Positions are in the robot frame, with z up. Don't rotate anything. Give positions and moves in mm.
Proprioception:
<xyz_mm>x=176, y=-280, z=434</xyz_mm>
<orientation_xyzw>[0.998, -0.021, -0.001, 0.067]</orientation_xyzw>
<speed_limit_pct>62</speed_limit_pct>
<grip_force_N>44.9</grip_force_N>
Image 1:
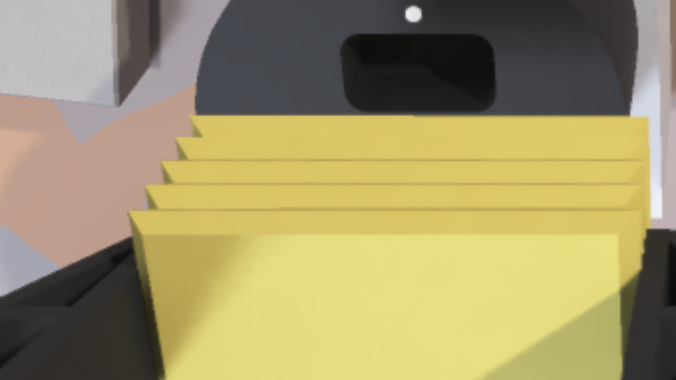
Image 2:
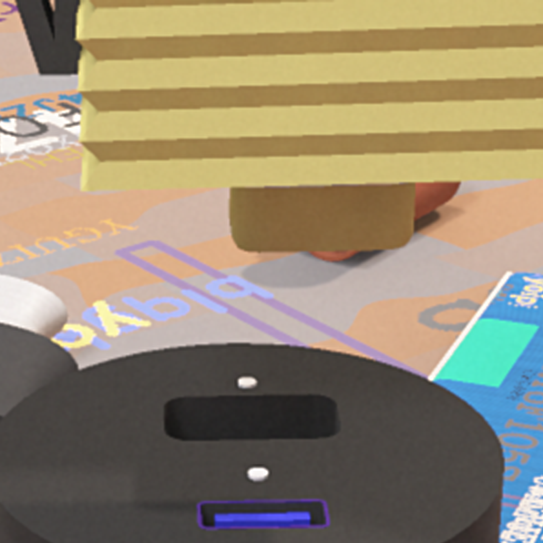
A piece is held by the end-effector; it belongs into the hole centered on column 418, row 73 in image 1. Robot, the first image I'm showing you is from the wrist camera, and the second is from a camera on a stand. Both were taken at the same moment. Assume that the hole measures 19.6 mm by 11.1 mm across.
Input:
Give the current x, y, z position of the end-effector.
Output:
x=176, y=-280, z=434
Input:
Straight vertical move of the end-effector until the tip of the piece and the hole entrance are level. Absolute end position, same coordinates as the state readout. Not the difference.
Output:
x=176, y=-280, z=411
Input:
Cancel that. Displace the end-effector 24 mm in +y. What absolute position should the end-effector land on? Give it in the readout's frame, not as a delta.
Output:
x=176, y=-256, z=434
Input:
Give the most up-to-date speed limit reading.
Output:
62%
